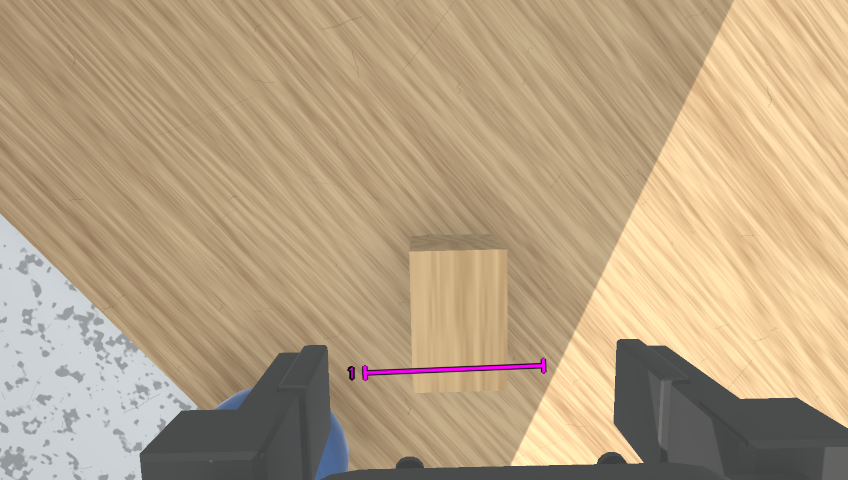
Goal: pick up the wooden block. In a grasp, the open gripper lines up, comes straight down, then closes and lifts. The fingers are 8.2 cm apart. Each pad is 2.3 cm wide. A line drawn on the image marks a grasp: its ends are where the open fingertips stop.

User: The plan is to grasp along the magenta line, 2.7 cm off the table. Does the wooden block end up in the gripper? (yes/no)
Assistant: yes
